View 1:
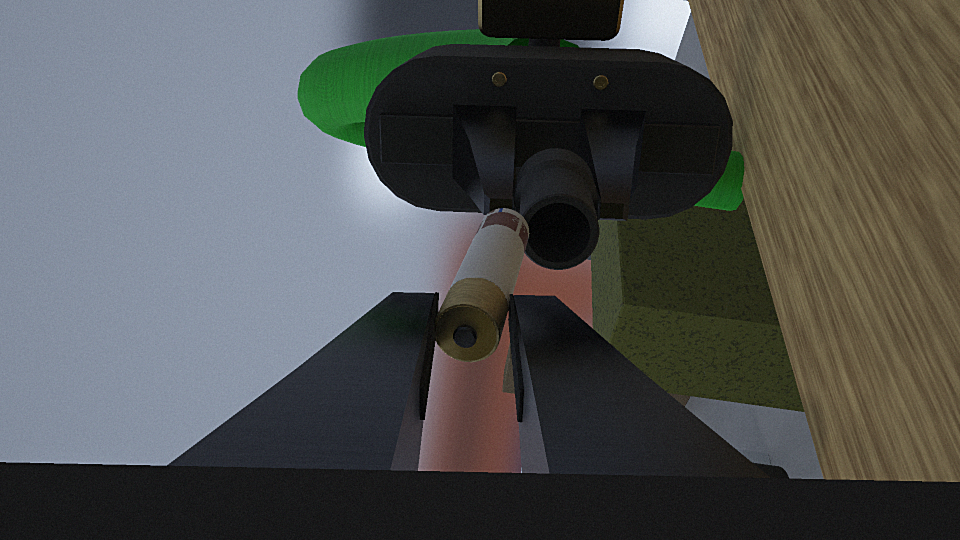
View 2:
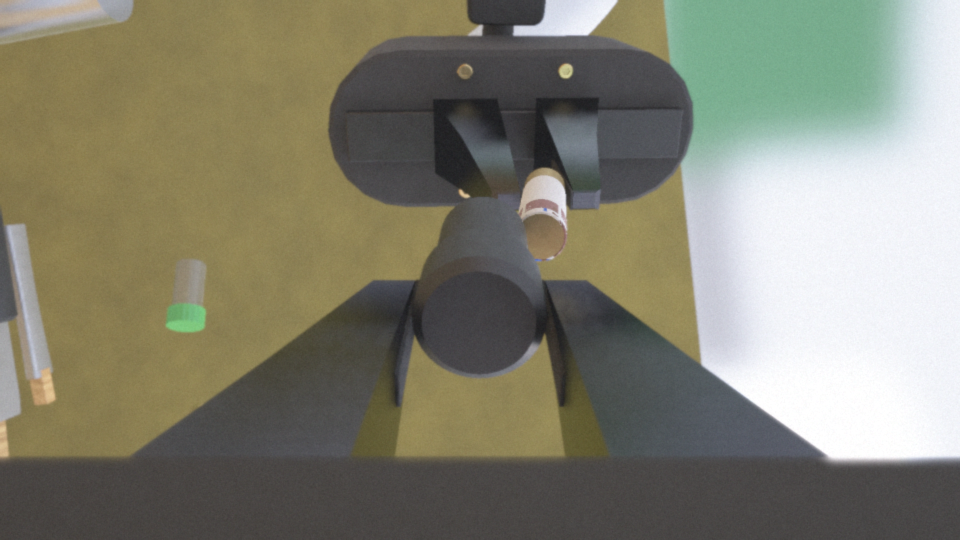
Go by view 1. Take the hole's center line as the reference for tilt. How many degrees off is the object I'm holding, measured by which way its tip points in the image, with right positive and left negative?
5°

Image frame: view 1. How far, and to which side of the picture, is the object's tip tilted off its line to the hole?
5° to the right

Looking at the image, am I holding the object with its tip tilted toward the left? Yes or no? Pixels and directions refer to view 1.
No

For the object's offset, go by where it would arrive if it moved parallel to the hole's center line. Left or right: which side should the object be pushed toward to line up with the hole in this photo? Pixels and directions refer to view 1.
right

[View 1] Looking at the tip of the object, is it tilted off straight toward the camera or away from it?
Toward
